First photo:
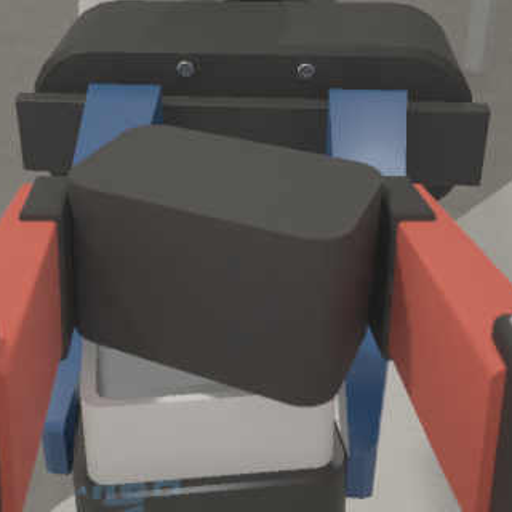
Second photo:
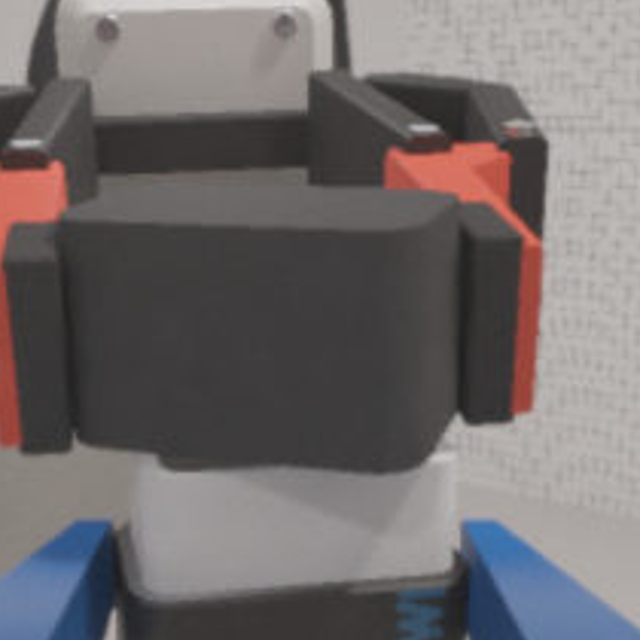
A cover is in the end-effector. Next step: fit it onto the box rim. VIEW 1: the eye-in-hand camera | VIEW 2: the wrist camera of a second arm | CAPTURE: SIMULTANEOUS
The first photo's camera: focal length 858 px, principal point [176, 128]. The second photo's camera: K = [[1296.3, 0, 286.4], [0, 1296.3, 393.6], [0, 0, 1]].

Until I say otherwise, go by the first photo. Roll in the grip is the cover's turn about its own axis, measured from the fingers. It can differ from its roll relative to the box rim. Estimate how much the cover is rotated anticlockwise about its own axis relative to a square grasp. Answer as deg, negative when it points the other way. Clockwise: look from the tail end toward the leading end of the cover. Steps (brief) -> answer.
Across its leading end, its midline runs from [104, 292] to [352, 363]
Square in the fingers, that would run from [86, 324] to [355, 326]
So it's rolled about 26° clockwise
Answer: -26
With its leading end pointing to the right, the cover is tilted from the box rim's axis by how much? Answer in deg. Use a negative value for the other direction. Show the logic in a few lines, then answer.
Leading end at [220, 325]
20 mm back along its center line: [224, 217]
If it were straight, that would be at [218, 217]
The difference has a component of 5.5 px to the right
At about 6.45 px/mm, that's 5.5 / 6.45 = 0.9 mm
Its tail end leans asin(0.9 / 20) = 3° that way, so its leading end points to the left
Answer: -3
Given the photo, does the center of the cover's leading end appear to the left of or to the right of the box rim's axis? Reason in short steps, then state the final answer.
Leading end at [220, 325], box rim at [203, 352]
Gap along the axis ≈ 3.0 mm
Pushed straight on, it lands at [221, 340]
Its miss has a component of 18.0 px to the right
Scale that way ≈ 6.11 px/mm
Offset = 18.0 / 6.11 = 2.9 mm
Answer: right
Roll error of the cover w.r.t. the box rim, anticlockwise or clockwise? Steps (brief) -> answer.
Across its leading end, its midline runs from [104, 292] to [352, 363]
Matched to the box rim, that would run from [85, 330] to [353, 320]
So it's rolled about 30° clockwise
Answer: clockwise
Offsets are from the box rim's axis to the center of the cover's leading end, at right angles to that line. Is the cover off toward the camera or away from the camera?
away from the camera
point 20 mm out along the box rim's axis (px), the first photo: [200, 244]
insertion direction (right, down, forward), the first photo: [0.04, 0.93, 0.38]
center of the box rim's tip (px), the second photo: [289, 438]
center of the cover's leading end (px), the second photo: [268, 424]
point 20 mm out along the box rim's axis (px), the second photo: [291, 284]
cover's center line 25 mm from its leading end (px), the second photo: [261, 224]
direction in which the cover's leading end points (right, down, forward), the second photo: [0.03, 0.95, 0.31]
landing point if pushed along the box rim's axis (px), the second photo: [268, 446]
